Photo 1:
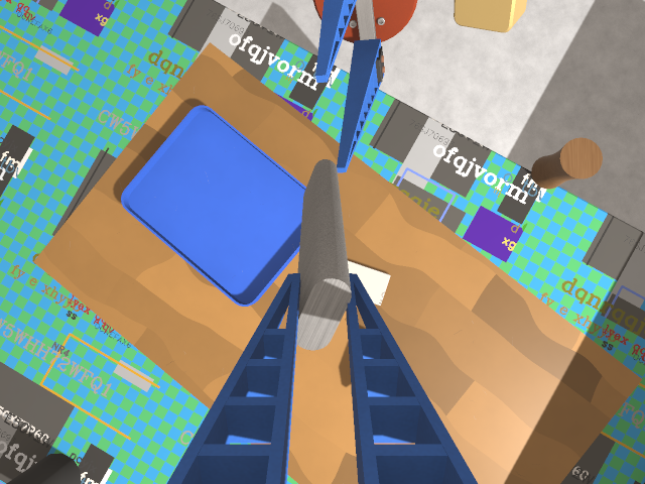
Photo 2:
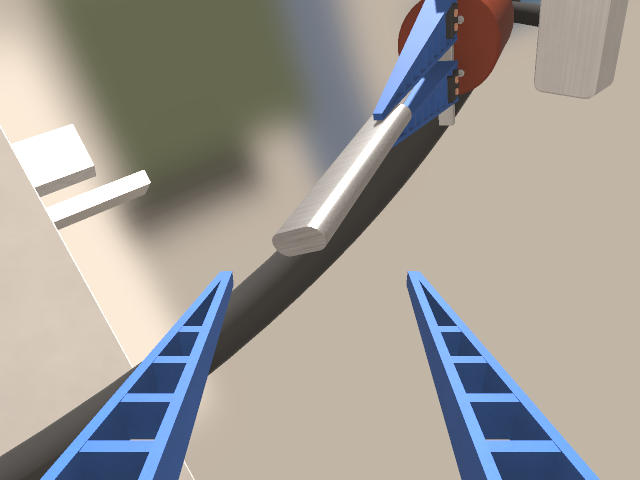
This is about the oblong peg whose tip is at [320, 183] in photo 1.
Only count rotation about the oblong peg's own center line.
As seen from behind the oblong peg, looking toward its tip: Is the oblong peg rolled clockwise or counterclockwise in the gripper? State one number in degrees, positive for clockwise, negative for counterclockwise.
21.2
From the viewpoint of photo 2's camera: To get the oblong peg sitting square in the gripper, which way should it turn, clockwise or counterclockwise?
clockwise
